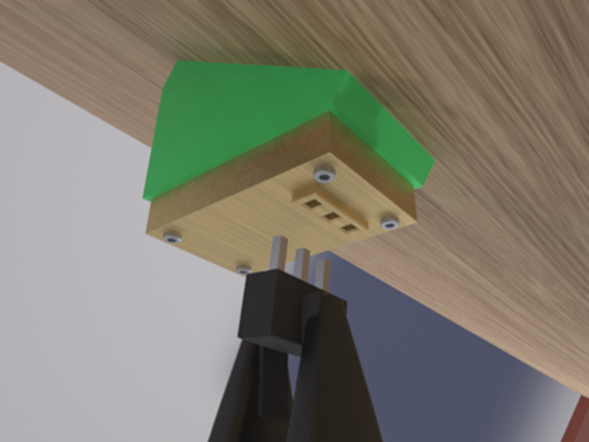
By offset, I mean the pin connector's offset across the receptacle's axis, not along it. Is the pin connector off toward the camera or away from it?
toward
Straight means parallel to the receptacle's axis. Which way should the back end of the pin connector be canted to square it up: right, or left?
It should be canted right.
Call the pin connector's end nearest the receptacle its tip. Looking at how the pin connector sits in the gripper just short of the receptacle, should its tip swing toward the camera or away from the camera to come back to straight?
Its tip should swing 4° away from the camera.
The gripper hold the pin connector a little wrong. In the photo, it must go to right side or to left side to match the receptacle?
Right side
